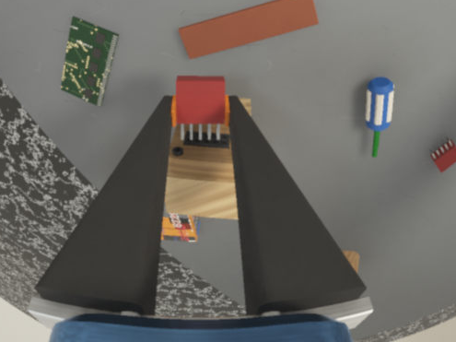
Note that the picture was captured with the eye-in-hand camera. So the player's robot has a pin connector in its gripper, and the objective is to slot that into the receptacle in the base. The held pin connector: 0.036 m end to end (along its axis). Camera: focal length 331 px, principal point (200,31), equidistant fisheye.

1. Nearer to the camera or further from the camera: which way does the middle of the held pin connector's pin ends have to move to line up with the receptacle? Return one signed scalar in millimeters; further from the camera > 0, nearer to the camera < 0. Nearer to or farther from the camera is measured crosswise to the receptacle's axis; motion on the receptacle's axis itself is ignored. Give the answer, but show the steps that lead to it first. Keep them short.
Tip at (200,137), receptacle at (207,138)
Gap along the axis ≈ 3.1 mm
Pushed straight in, it lands at (200,141)
Its miss has a component of 3.1 px nearer to the camera
Scale that way ≈ 1.1 px/mm
Offset = 3.1 / 1.1 = 2.8 mm
Final answer: 2.8

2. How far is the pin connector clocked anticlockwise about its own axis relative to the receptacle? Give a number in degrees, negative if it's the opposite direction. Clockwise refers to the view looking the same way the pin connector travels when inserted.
7

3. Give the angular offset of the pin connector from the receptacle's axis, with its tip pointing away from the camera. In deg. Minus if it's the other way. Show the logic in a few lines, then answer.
If it were straight, the pin connector would be seen about 50° from end-on
It's seen about 65° from end-on
Its tail end leans 65 - 50 = 15° further from the camera, so its tip points nearer to the camera
Final answer: -15

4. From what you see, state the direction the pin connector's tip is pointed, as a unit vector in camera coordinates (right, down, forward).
[0.00, 0.99, 0.12]

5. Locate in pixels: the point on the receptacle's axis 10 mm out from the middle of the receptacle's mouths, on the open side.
(207,125)

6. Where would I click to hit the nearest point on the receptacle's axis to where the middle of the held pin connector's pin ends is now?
(207,134)
